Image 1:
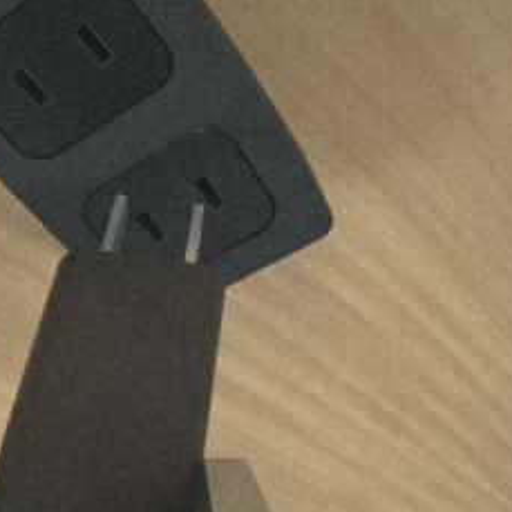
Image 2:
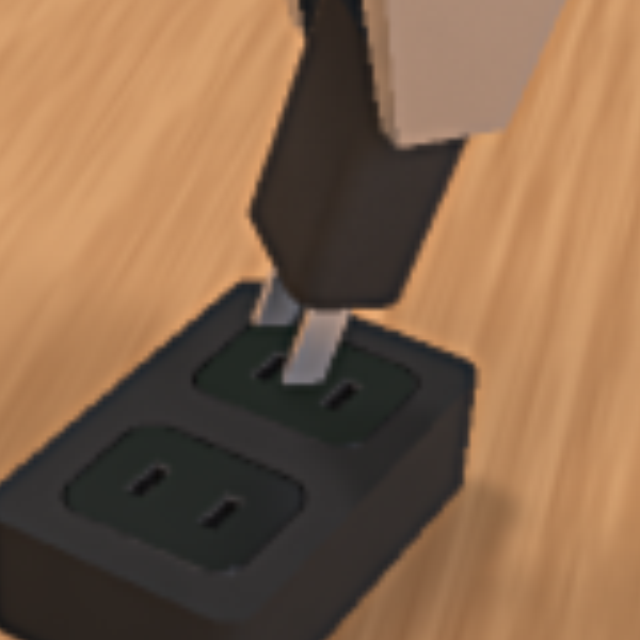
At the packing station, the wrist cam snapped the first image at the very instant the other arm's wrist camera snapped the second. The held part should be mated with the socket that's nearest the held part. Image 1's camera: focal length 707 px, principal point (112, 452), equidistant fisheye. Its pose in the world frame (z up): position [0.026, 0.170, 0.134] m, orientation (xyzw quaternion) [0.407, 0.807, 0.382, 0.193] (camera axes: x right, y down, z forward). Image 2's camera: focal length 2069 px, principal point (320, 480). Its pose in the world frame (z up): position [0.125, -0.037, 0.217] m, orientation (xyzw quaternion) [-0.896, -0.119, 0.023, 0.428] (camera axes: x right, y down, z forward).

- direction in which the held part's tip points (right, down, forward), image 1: [0.18, -0.85, 0.49]
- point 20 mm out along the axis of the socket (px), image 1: (188, 275)
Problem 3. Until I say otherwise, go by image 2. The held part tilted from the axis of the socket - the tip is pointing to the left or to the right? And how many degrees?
left, 13 degrees
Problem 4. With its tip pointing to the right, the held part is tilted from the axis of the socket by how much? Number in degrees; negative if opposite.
-13
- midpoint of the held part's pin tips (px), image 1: (159, 212)
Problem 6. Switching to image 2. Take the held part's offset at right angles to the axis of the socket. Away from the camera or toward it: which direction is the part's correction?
Away from the camera.
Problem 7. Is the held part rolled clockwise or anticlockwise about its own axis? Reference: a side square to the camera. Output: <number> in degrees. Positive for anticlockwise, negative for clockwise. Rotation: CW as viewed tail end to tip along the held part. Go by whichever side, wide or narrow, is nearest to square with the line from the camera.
35
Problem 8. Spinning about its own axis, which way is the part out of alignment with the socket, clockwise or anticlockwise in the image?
It's out clockwise.
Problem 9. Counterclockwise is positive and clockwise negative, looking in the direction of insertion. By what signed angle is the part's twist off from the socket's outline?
-36°
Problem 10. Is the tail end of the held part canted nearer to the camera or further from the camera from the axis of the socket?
nearer
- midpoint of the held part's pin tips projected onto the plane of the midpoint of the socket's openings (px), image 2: (283, 403)
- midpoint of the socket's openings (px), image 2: (306, 380)
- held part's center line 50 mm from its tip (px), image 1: (101, 477)
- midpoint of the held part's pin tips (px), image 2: (286, 352)
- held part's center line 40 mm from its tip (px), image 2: (364, 146)
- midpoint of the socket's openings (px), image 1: (179, 211)
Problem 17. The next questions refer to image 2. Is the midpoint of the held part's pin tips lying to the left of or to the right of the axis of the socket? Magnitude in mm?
left, 3.4 mm
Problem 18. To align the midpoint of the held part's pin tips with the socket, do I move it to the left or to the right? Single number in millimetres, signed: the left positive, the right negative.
-3.4
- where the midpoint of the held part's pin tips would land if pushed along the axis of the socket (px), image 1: (157, 183)
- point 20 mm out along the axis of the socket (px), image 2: (313, 274)
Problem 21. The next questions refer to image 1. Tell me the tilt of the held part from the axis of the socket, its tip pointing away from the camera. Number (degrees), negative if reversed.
-8
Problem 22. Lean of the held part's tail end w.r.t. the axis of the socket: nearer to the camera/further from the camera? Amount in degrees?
further, 8 degrees
